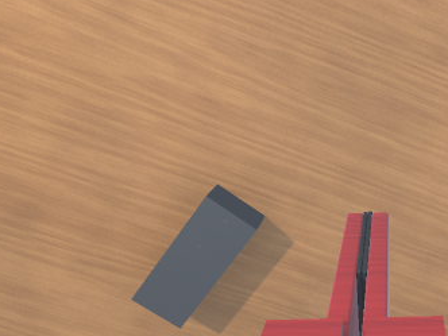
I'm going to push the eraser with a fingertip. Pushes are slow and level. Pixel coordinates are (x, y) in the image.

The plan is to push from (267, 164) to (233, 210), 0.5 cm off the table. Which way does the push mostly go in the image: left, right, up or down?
down

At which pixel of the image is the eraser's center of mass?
(198, 257)

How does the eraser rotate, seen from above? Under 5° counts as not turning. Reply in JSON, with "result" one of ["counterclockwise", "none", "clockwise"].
{"result": "none"}
